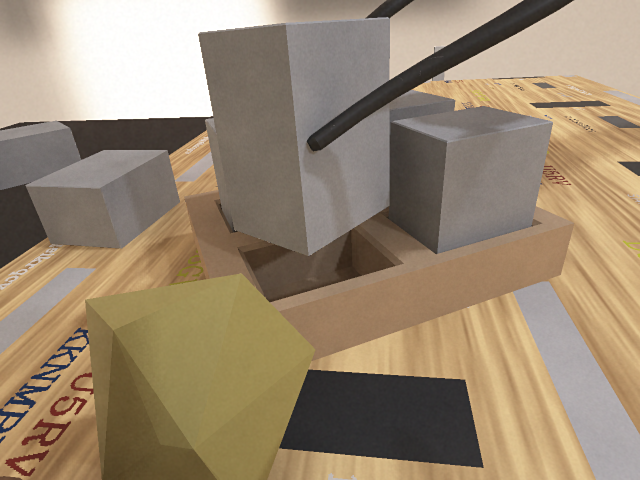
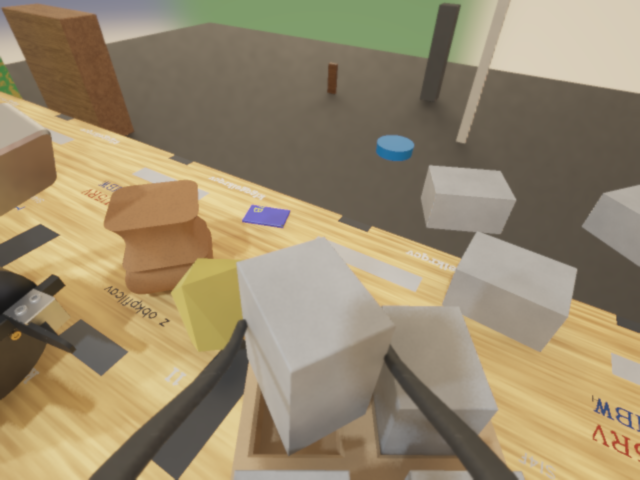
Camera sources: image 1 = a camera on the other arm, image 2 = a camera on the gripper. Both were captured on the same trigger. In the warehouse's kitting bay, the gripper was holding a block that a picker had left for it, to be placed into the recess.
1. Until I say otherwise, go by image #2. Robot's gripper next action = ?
Swing the block's back end 2.2° left, pivoting on its bottom. Turn it 27.7° clockwise, as seen from its back end. Shift the block 2.4 mm left and 1.6 mm to the far side. Then slide it straight in.

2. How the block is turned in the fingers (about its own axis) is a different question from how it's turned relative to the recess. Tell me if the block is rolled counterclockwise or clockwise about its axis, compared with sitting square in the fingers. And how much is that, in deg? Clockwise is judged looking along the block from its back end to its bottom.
27.7° counterclockwise

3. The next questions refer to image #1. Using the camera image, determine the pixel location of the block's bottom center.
x=314, y=218

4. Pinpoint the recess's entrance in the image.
x=315, y=255

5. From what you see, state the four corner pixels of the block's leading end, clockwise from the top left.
x=236, y=230, x=318, y=191, x=387, y=206, x=308, y=256

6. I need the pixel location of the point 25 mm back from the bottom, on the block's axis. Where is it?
x=308, y=157

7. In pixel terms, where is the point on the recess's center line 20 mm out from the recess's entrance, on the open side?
x=312, y=210

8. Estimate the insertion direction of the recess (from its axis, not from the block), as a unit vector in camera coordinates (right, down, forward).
[0.06, 0.87, 0.48]

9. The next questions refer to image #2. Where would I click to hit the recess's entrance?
x=298, y=396

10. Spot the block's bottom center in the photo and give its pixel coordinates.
x=303, y=385

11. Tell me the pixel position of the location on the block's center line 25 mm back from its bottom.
x=305, y=357

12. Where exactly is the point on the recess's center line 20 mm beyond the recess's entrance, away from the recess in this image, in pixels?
x=298, y=377

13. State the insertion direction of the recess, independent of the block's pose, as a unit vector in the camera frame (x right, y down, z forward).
[-0.03, 0.76, 0.65]

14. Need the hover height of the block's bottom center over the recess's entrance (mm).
15.3

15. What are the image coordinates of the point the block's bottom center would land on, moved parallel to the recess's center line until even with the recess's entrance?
x=303, y=399

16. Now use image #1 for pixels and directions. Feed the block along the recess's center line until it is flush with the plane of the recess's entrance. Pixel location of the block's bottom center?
x=316, y=251
